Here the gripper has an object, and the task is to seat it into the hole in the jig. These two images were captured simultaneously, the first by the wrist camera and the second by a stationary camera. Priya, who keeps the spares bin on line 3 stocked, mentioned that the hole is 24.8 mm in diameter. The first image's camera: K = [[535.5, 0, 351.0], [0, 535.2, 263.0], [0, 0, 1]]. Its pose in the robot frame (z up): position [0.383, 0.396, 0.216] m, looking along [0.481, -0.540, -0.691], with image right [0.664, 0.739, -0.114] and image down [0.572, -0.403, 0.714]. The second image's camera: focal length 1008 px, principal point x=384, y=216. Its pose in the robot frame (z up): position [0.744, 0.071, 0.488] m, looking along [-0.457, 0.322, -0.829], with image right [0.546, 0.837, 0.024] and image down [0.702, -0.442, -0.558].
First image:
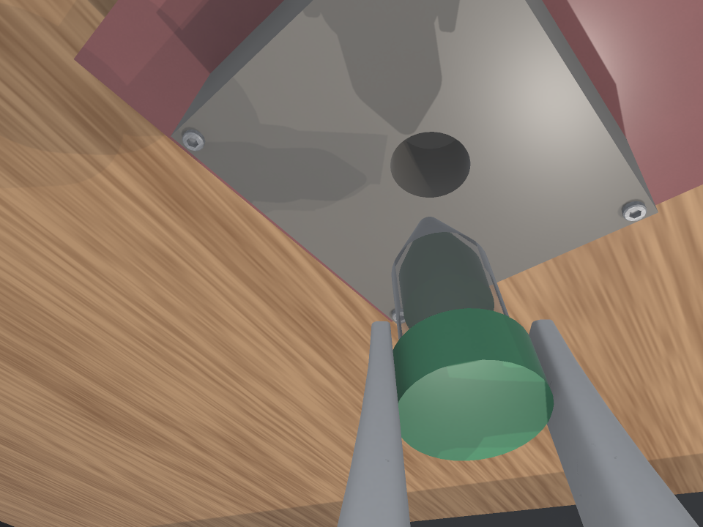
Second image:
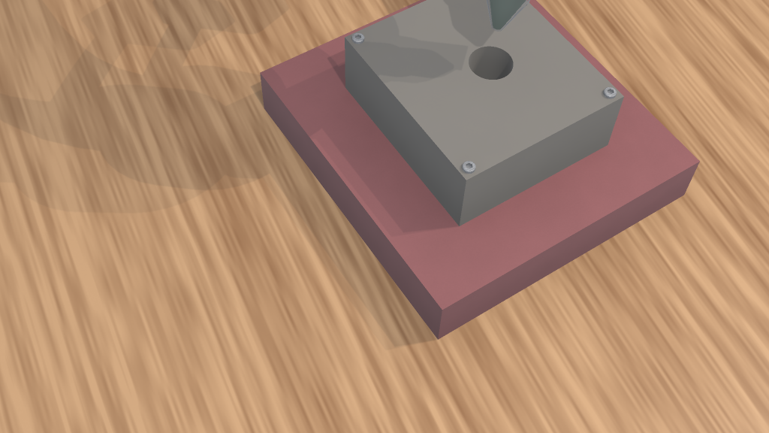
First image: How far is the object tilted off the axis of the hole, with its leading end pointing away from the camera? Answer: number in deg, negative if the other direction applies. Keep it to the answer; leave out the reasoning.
9
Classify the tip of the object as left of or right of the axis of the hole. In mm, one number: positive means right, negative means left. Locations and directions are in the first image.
0
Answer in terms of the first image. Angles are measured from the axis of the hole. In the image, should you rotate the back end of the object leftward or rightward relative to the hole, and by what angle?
Leftward, 8°
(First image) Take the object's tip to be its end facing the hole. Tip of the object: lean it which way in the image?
Right
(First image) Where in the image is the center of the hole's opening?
x=429, y=166
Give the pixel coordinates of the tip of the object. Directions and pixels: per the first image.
x=428, y=225
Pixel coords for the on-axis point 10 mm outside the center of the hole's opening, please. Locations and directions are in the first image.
x=429, y=186
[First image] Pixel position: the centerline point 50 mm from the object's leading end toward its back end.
x=460, y=358
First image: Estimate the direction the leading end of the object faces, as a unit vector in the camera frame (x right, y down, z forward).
[-0.01, -0.59, 0.80]
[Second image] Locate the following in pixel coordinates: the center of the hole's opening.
x=490, y=62
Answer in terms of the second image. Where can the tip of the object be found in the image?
x=496, y=27
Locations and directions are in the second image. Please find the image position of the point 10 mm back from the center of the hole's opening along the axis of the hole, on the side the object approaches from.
x=492, y=50
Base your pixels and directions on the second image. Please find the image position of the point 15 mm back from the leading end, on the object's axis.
x=504, y=4
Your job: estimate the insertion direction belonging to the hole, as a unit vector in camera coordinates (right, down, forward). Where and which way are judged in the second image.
[-0.02, 0.56, 0.83]
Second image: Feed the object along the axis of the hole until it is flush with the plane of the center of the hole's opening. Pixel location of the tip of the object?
x=491, y=63
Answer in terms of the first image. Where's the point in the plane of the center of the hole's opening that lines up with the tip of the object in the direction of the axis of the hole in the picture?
x=430, y=167
